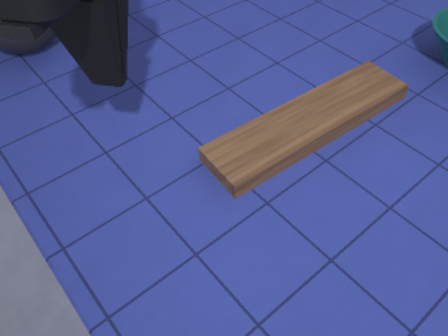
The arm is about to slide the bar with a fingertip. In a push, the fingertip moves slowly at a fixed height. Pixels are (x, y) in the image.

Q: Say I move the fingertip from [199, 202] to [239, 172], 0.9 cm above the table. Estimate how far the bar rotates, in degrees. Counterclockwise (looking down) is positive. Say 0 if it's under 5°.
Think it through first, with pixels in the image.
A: In the image, it goes mostly right.
The center of mass is at [311, 120].
The push's line passes through the center of mass.
Pushing right, through the center of mass, slides it with almost no turn.
Answer: 0
